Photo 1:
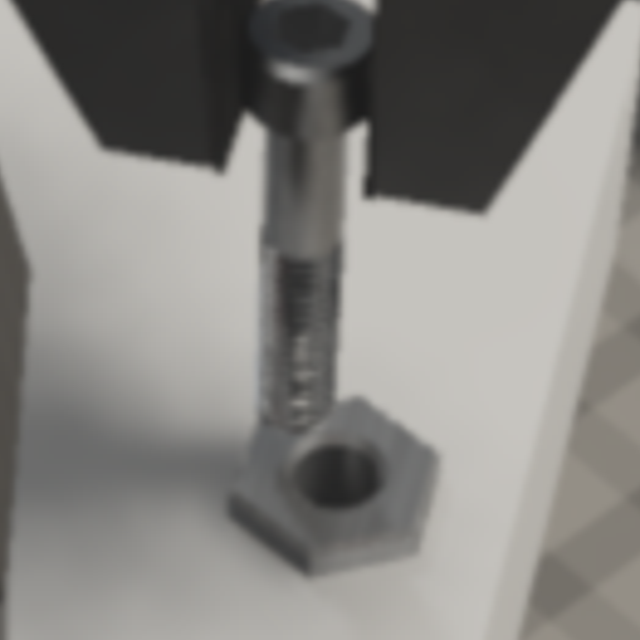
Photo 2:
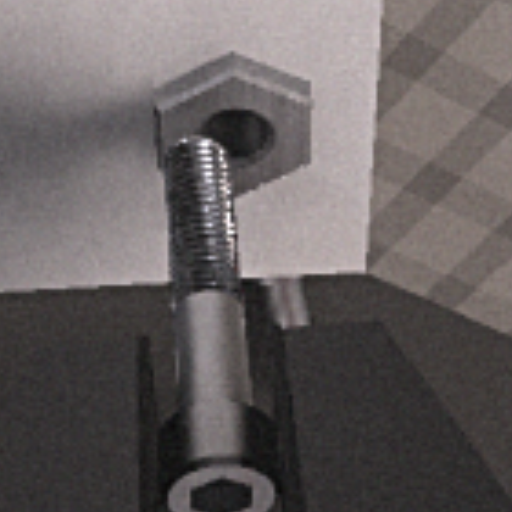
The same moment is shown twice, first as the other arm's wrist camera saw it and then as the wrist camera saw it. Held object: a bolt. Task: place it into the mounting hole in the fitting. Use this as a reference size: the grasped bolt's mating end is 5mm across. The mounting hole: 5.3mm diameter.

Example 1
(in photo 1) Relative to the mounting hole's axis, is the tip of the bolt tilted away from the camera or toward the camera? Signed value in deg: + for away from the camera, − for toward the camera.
0
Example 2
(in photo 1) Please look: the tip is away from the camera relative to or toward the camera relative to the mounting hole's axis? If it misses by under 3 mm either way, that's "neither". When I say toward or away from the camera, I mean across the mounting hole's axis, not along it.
neither
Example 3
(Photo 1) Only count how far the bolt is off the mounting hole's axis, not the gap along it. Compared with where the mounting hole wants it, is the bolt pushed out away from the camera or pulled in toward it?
Pushed out
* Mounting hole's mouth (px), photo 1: x=336, y=470
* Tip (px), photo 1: x=294, y=406
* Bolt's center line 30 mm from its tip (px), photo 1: x=311, y=33
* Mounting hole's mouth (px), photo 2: x=234, y=139
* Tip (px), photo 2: x=195, y=160
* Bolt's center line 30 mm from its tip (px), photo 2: x=221, y=492
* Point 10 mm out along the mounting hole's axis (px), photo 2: x=244, y=234
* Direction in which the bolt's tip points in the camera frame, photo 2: [-0.02, -0.77, 0.64]
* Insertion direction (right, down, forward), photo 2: [-0.02, -0.77, 0.64]
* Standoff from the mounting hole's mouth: 3.4 mm
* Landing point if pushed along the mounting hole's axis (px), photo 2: x=193, y=128
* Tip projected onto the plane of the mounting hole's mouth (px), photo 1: x=292, y=444
